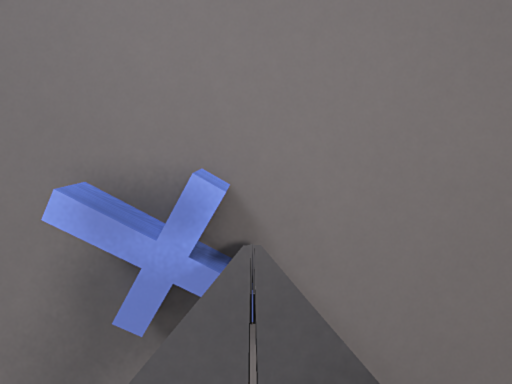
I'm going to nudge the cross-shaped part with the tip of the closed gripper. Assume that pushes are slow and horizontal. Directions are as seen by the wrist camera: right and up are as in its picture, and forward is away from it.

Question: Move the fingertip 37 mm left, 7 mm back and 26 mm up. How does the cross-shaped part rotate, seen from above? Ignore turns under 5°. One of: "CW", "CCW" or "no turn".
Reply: CCW
